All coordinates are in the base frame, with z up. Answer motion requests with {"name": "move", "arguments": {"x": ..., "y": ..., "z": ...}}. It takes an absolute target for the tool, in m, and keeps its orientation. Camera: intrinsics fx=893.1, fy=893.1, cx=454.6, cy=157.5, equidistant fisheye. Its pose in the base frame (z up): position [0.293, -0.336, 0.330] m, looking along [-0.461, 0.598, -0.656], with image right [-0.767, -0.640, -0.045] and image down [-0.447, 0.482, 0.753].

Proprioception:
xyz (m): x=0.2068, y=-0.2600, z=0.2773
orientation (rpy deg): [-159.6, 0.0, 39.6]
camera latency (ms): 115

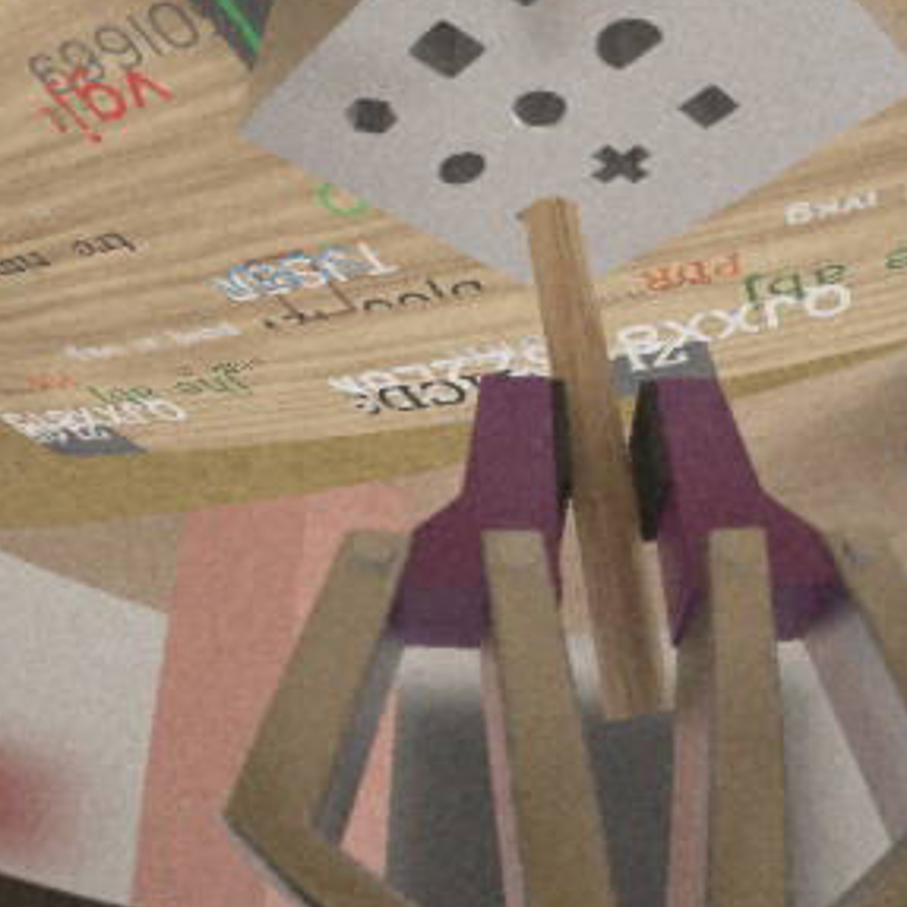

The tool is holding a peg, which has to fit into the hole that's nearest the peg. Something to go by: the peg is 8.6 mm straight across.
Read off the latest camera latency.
115 ms
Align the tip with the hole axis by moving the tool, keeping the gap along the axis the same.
{"name": "move", "arguments": {"x": 0.2081, "y": -0.2595, "z": 0.2773}}
